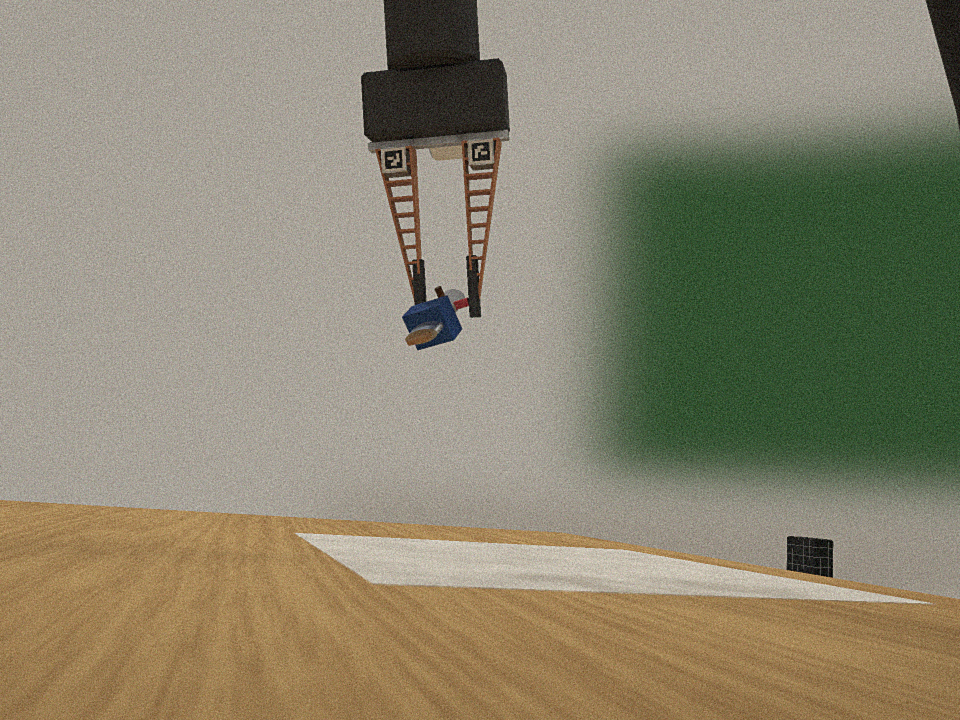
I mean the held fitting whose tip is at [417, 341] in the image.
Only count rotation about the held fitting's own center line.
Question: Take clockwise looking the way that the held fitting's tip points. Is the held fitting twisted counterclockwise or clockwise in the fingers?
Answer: clockwise

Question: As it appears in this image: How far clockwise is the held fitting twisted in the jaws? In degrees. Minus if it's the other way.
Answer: -17.2

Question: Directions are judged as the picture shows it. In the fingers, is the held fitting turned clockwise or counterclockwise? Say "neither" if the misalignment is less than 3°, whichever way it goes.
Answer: counterclockwise
